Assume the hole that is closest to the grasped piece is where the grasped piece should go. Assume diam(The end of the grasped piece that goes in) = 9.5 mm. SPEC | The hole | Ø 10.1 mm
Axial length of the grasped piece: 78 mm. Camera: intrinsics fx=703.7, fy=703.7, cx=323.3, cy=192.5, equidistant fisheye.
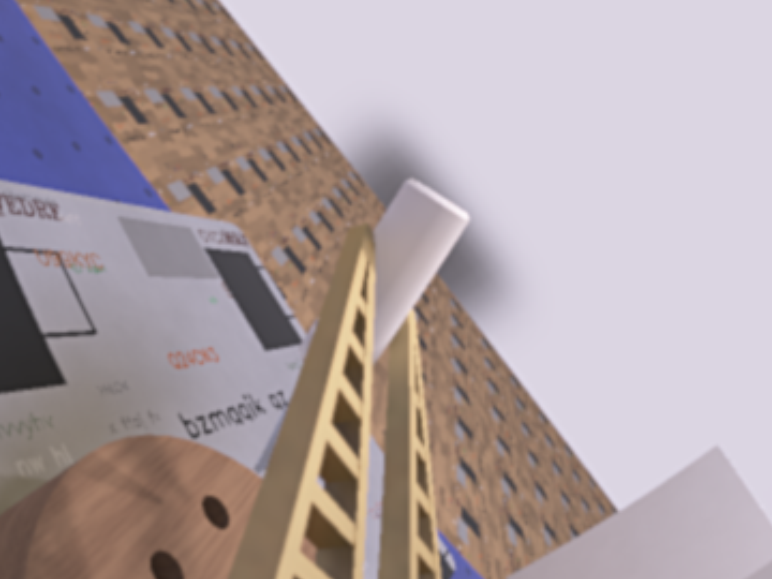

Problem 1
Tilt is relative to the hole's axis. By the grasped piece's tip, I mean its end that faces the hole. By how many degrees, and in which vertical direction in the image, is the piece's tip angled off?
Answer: 21° down
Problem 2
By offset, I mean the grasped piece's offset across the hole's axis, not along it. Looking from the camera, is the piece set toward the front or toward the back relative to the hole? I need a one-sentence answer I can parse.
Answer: It is set toward the front.
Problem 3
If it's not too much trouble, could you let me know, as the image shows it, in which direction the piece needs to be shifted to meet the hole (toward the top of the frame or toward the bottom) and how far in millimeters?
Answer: Toward the bottom of the frame, 4 mm
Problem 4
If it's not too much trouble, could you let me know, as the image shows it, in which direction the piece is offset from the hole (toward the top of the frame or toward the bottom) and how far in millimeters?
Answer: Toward the top of the frame, 4 mm
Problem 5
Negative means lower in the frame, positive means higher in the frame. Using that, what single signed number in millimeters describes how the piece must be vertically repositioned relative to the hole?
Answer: -4 mm
